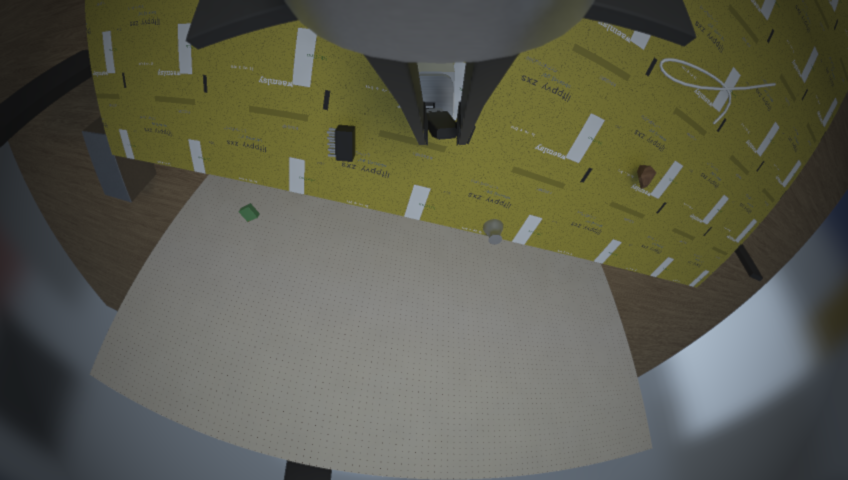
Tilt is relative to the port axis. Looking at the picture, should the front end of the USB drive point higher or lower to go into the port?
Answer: lower
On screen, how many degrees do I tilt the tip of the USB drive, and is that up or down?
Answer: 7°, down
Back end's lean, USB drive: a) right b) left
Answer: a
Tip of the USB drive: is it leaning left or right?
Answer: Left.
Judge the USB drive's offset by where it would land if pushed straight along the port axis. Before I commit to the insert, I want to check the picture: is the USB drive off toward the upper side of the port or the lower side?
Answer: It's off toward the lower side in the picture.
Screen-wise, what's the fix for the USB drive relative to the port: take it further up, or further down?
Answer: Take it further up on the screen.
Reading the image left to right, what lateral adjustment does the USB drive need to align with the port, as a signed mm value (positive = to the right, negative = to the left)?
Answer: -5 mm
